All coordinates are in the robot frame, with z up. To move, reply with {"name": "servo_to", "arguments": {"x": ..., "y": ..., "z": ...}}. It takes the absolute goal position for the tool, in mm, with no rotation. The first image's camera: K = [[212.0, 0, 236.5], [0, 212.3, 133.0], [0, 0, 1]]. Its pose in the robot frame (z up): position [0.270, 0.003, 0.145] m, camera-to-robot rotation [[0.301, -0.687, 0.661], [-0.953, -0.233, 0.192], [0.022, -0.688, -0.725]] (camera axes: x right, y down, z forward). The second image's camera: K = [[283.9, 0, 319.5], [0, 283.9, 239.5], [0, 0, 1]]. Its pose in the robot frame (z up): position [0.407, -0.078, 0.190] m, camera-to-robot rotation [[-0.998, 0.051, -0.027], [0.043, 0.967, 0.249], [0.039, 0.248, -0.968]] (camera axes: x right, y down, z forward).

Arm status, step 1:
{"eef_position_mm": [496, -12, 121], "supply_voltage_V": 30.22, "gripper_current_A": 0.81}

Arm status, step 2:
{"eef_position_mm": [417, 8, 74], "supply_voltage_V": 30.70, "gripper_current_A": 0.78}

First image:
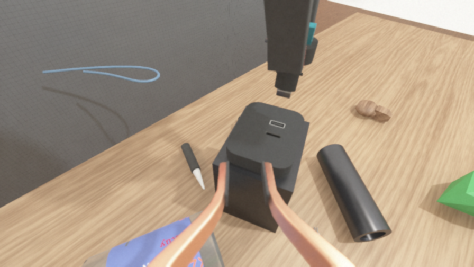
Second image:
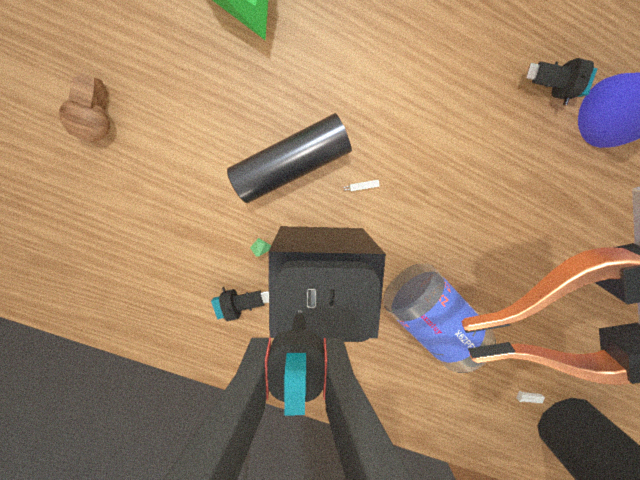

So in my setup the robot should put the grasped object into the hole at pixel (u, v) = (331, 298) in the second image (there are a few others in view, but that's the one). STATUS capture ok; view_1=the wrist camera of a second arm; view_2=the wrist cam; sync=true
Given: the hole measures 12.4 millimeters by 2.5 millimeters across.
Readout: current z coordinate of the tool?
74 mm
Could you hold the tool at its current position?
{"name": "servo_to", "arguments": {"x": 417, "y": 8, "z": 74}}
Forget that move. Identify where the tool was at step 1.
[496, -12, 121]
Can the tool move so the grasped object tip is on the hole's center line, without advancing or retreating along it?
{"name": "servo_to", "arguments": {"x": 396, "y": 9, "z": 74}}
